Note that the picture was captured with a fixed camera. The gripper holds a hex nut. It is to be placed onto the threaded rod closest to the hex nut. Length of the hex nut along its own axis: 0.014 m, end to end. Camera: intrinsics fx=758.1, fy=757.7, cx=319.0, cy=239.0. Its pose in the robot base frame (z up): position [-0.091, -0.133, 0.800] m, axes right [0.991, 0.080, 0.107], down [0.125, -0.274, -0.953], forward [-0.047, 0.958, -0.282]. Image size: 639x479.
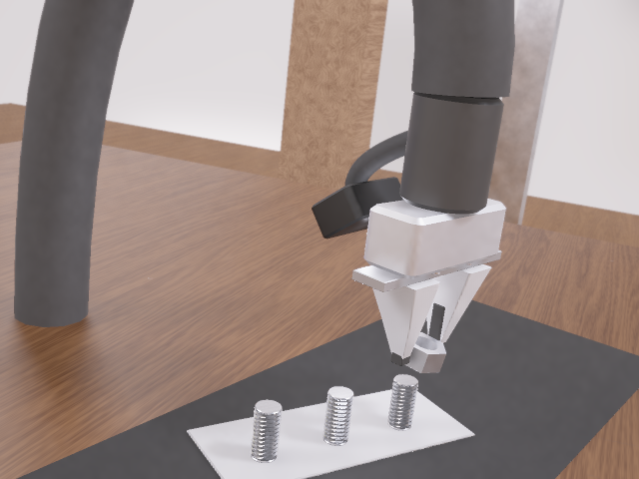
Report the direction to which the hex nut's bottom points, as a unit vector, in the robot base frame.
[-0.17, 0.03, -0.98]

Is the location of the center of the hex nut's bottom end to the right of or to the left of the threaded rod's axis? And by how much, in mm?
right, 5.5 mm

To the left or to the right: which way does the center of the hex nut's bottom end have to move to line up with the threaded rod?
left

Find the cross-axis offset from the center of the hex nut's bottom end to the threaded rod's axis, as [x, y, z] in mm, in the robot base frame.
[-5.9, -3.6, 0.0]

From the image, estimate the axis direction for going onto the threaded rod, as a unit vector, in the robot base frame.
[0.00, 0.00, -1.00]

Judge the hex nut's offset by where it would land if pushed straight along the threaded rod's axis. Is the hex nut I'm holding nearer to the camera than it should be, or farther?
It's farther than it should be.

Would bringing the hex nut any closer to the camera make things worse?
No

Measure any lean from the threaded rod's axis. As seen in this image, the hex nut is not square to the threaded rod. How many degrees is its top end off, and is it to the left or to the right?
10 degrees, to the right

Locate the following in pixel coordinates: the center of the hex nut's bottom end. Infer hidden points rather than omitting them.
(418, 361)

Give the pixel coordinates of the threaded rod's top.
(406, 379)

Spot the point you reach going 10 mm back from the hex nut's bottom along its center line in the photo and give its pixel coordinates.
(423, 348)

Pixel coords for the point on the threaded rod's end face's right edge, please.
(417, 381)

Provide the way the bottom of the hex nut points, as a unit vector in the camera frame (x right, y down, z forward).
[-0.27, 0.91, 0.32]

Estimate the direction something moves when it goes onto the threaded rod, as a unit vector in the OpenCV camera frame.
[-0.11, 0.95, 0.28]

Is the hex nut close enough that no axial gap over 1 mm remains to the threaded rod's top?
no

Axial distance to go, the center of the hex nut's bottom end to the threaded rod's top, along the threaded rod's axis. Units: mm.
11.5 mm

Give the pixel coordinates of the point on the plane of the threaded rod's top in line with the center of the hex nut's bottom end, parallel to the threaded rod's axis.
(415, 378)
